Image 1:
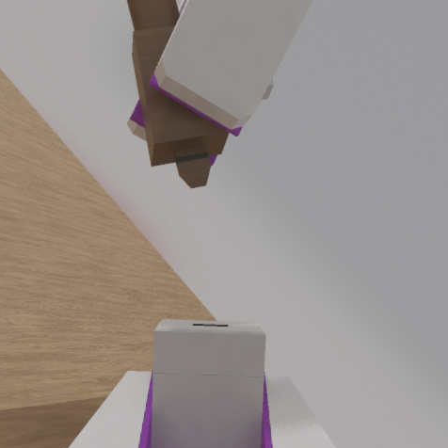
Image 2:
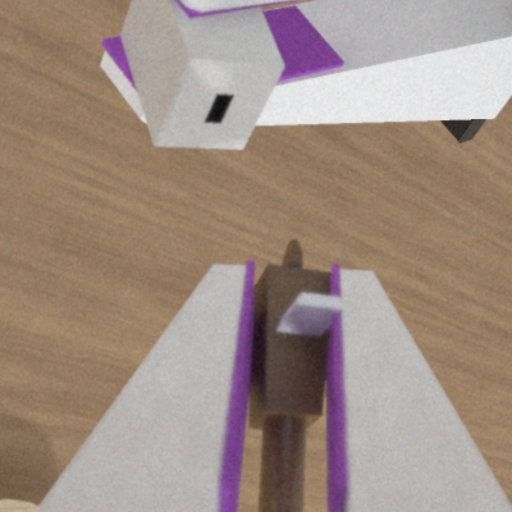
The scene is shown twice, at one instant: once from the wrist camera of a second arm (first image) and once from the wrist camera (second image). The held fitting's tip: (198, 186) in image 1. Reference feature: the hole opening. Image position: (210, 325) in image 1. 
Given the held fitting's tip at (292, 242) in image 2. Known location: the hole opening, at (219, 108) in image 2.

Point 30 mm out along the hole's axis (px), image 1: (217, 138)
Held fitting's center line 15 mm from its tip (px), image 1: (175, 95)
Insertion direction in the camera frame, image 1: [-0.04, 0.99, 0.13]
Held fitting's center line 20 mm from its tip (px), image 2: (286, 386)
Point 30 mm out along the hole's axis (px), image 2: (280, 281)
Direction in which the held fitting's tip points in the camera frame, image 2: [0.02, -0.91, 0.42]
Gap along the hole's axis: 22.0 mm
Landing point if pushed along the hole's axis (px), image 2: (248, 123)
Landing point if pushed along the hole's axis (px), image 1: (194, 328)
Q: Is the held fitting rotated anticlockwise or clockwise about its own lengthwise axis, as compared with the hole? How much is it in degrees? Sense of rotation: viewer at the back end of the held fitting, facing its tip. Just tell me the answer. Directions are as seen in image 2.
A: 9 deg anticlockwise
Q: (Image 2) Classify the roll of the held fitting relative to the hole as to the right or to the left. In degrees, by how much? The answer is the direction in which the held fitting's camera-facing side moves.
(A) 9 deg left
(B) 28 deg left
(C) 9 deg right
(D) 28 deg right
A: A
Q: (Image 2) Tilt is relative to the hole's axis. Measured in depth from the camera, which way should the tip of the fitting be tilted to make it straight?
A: Away from the camera
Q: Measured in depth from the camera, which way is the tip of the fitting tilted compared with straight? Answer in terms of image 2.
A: Toward the camera
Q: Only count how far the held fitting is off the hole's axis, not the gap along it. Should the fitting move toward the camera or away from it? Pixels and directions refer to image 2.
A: toward
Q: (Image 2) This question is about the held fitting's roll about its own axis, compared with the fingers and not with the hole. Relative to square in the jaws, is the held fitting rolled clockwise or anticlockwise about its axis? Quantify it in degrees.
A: 14 deg clockwise
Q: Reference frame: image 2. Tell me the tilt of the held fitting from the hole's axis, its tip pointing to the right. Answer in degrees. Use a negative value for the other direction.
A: 21
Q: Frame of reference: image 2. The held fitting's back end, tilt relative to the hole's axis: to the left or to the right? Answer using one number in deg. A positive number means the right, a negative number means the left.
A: -21
